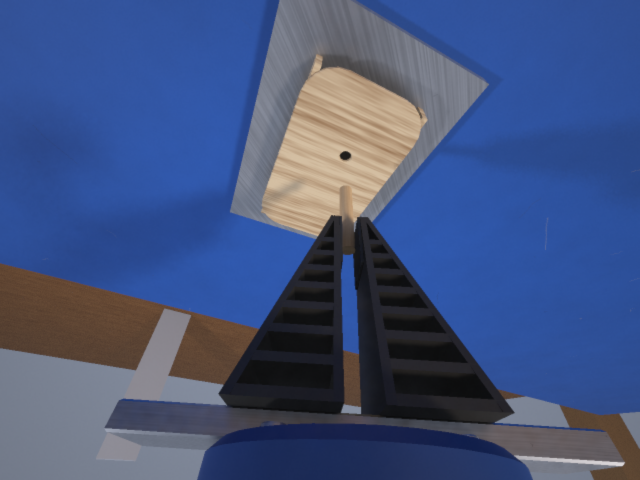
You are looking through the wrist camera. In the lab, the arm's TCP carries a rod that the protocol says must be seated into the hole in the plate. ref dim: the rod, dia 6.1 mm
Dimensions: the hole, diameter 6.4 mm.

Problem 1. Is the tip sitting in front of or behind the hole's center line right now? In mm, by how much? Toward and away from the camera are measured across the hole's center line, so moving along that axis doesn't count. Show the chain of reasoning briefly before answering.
Tip at (345, 190), hole at (345, 157)
Gap along the axis ≈ 25.4 mm
Pushed straight in, it lands at (344, 160)
Its miss has a component of 3.9 px away from the viewer
Scale that way ≈ 1.59 px/mm
Offset = 3.9 / 1.59 = 2.5 mm
Answer: behind, 2.5 mm

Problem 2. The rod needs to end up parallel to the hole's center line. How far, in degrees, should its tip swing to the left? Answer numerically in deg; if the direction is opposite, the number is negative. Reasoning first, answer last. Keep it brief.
Tip at (345, 190)
30 mm back along its center line: (347, 236)
If it were straight, that would be at (346, 235)
The difference has a component of 0.5 px to the right
At about 2.39 px/mm, that's 0.5 / 2.39 = 0.2 mm
Its rear end leans asin(0.2 / 30) = 0° that way
Answer: 0

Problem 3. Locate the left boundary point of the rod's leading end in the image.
(339, 190)

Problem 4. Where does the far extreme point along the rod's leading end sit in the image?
(345, 195)

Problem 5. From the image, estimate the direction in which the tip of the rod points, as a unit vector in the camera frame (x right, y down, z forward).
[0.04, -0.77, 0.64]

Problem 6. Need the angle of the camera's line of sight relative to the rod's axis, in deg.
40°

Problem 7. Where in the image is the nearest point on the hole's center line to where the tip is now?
(346, 186)
